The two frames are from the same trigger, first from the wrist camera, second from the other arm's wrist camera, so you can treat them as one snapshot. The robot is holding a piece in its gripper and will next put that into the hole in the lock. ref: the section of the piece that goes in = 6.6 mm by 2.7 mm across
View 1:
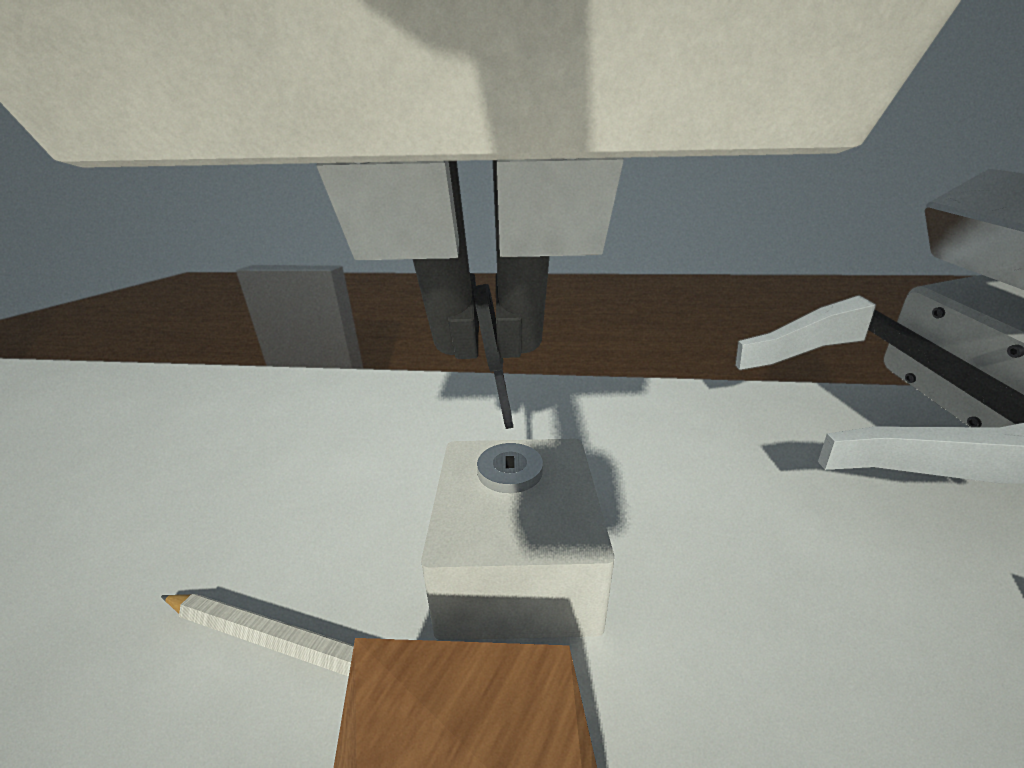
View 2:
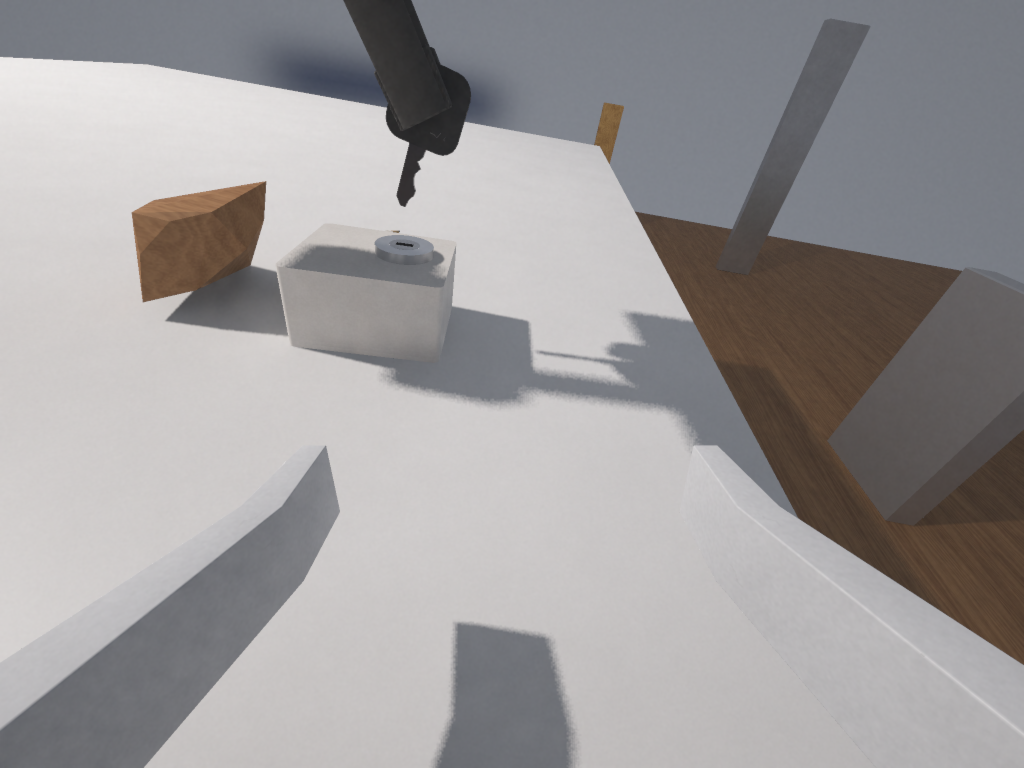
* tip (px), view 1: (509, 427)
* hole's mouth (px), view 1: (509, 462)
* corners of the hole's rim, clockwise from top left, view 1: (505, 456), (514, 456), (514, 468), (505, 468)
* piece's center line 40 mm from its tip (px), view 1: (486, 313)
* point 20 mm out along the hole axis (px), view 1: (508, 415)
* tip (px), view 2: (403, 205)
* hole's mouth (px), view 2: (404, 244)
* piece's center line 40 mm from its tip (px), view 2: (432, 93)
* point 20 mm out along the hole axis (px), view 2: (404, 194)
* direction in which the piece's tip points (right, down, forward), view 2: [-0.36, 0.84, 0.40]
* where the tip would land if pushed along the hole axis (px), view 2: (403, 244)
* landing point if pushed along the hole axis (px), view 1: (510, 463)
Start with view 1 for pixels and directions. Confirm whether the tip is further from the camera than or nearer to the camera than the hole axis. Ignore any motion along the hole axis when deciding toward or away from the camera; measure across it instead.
nearer
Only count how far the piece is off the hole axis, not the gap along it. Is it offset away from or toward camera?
Toward
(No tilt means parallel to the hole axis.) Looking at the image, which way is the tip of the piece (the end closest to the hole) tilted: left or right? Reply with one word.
right
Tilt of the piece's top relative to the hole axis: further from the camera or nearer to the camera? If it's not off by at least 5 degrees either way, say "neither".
further
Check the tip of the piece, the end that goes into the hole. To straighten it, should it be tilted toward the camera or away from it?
Away from it
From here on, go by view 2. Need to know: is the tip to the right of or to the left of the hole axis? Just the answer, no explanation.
left
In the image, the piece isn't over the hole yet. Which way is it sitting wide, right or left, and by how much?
Left, 1 mm
